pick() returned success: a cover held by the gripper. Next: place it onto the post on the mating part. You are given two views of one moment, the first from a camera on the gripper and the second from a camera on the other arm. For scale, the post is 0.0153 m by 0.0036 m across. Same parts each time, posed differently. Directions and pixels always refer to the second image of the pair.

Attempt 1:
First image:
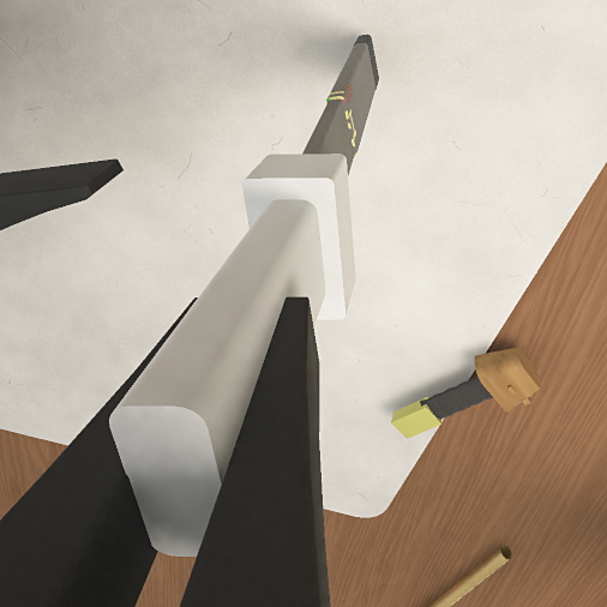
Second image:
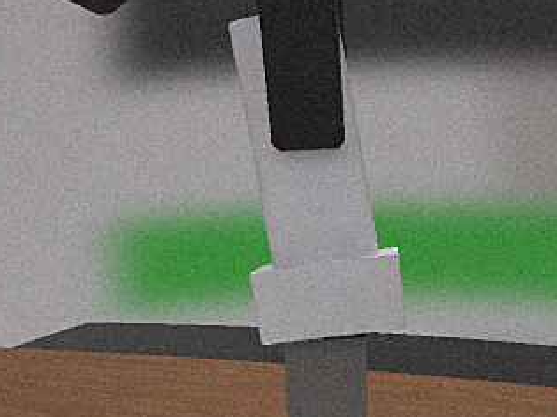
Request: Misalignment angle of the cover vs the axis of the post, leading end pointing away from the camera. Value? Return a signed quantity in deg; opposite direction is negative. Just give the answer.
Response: 0.0

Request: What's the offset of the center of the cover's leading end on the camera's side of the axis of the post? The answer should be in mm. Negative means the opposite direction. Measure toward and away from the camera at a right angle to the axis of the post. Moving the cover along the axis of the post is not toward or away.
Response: 0

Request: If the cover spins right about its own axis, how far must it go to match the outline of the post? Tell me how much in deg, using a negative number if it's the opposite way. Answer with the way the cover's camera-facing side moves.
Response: +7.2

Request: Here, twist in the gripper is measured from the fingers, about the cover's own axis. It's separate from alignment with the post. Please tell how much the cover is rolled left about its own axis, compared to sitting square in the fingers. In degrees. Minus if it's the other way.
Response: 0.0

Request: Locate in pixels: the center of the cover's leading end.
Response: (336,328)

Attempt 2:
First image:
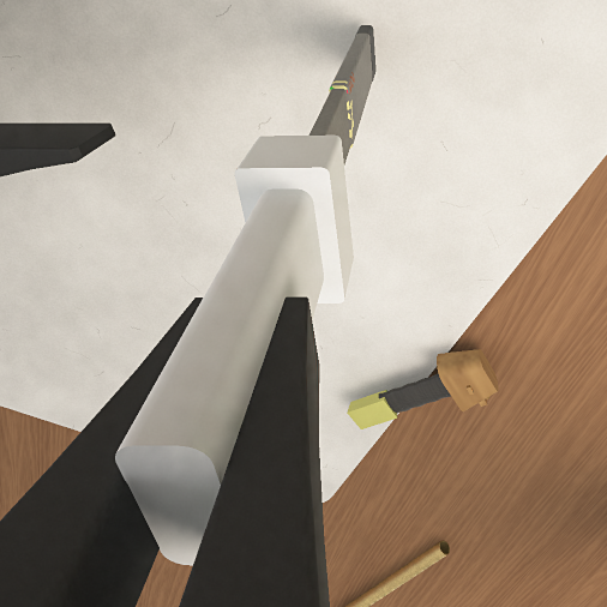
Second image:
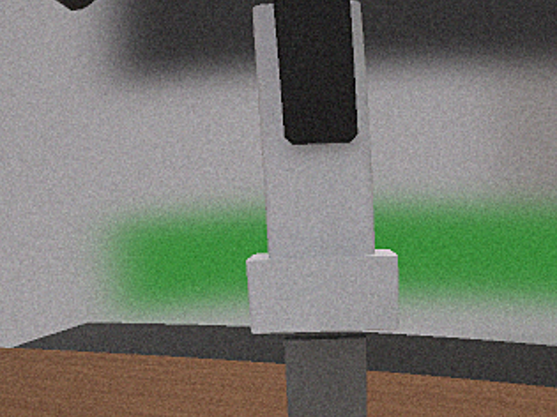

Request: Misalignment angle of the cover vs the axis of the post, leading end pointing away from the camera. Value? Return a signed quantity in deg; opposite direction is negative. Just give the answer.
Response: +0.4

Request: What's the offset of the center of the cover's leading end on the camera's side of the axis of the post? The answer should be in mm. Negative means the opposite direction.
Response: 0

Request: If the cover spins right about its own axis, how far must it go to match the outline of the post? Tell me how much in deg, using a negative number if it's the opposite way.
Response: 0.0

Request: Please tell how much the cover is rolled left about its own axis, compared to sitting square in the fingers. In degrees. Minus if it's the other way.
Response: 0.0

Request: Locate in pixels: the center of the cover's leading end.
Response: (324,323)

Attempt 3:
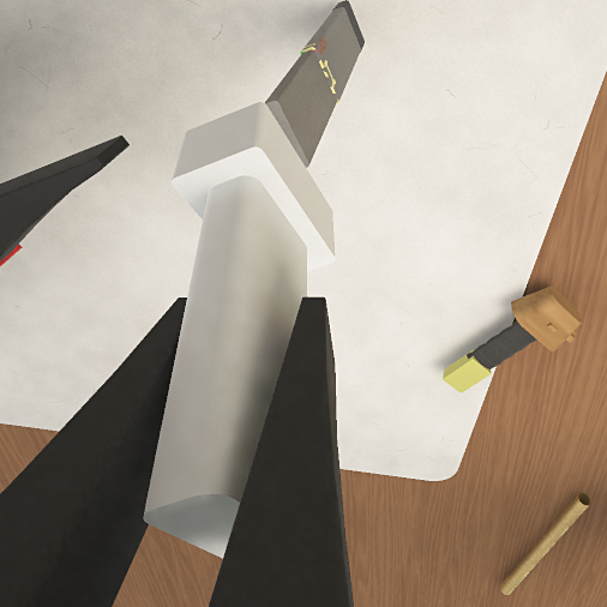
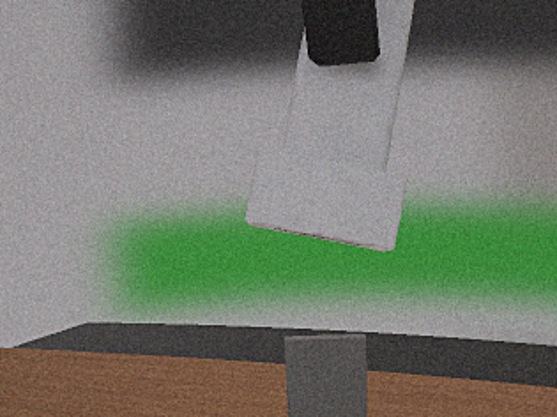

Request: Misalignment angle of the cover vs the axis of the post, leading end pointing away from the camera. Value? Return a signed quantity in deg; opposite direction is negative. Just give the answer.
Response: -5.8

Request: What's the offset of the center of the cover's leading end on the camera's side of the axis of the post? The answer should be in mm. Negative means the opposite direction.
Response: -1

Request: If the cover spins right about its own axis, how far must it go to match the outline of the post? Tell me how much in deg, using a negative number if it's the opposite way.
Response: -0.3

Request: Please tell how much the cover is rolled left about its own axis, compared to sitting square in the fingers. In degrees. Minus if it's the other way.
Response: -17.5

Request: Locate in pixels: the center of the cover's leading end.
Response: (319,236)
